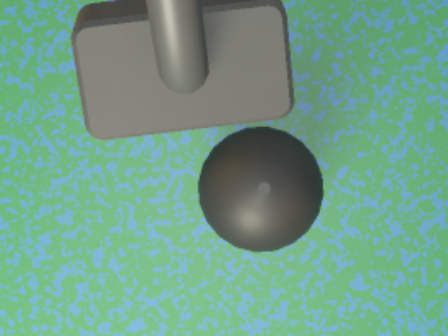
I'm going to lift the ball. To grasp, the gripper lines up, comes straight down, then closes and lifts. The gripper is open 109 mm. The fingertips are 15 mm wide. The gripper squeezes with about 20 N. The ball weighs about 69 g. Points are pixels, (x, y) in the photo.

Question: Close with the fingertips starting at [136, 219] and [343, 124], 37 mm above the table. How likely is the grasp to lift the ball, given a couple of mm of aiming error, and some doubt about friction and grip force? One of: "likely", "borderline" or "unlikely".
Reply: borderline
